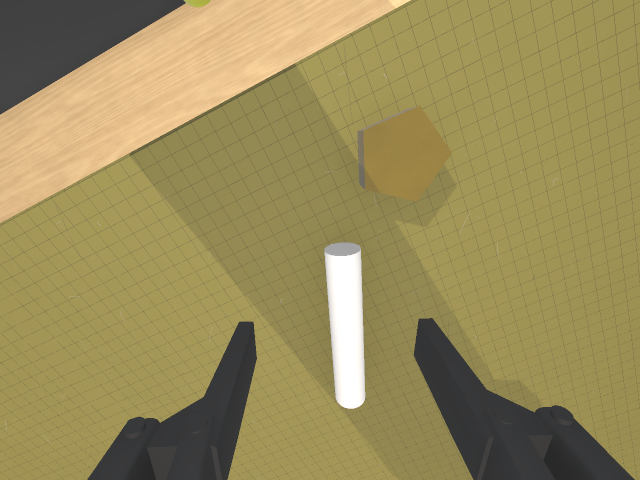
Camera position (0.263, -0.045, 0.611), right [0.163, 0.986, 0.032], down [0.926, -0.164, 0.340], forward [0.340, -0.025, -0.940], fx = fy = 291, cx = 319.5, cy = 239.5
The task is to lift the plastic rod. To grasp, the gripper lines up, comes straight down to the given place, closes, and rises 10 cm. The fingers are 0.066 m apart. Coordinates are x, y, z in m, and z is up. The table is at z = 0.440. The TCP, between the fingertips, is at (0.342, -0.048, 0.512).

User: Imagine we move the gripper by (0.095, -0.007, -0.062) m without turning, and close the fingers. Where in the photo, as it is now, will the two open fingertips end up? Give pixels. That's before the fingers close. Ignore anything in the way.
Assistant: (292, 391) and (383, 389)

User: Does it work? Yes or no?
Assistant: Yes

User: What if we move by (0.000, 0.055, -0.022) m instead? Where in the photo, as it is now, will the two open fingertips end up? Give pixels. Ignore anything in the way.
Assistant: (378, 292) and (515, 290)

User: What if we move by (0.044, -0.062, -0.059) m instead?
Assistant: (193, 350) and (294, 348)
